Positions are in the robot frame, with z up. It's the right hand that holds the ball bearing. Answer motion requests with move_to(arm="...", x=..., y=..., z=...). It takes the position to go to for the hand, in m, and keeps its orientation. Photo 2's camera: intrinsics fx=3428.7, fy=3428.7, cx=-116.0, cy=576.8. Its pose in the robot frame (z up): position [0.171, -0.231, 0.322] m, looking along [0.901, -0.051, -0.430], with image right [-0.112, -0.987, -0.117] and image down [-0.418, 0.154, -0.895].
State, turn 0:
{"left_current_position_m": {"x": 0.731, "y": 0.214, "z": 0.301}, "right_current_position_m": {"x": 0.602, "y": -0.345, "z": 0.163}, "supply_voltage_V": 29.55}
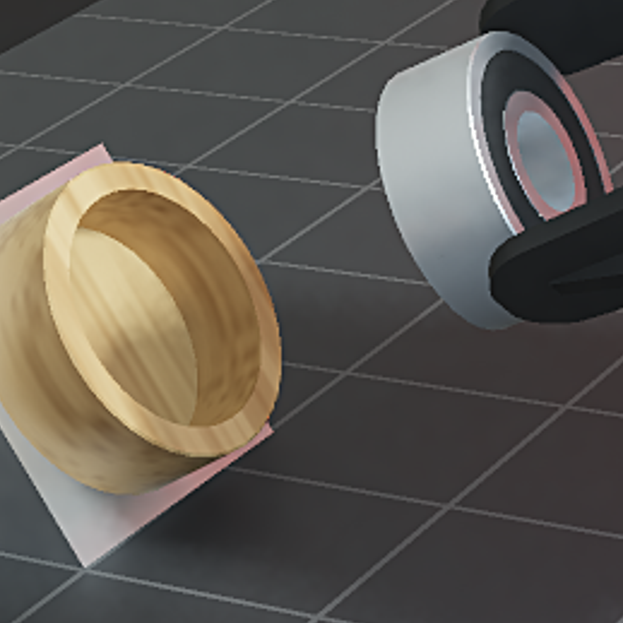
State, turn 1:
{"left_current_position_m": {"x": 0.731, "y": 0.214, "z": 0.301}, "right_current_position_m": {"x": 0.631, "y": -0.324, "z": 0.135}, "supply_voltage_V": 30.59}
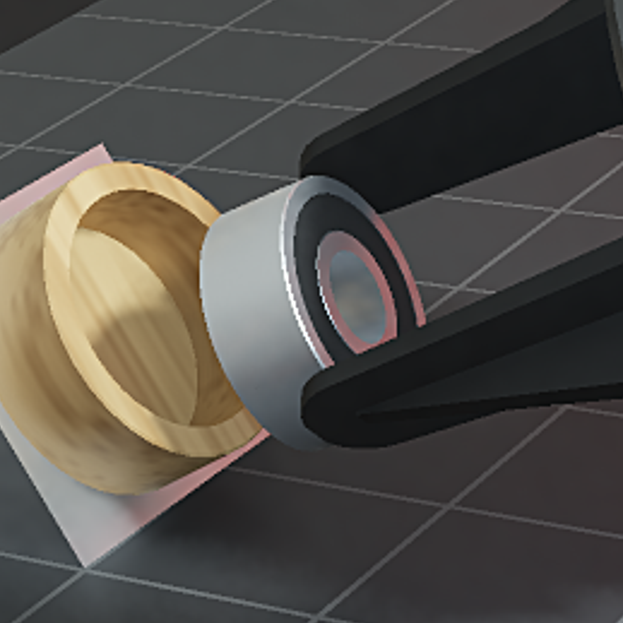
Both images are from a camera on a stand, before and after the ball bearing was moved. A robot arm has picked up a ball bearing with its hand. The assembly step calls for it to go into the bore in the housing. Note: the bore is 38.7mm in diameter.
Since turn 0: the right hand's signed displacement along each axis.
{"x": 0.029, "y": 0.021, "z": -0.028}
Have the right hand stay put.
move_to(arm="right", x=0.631, y=-0.324, z=0.135)
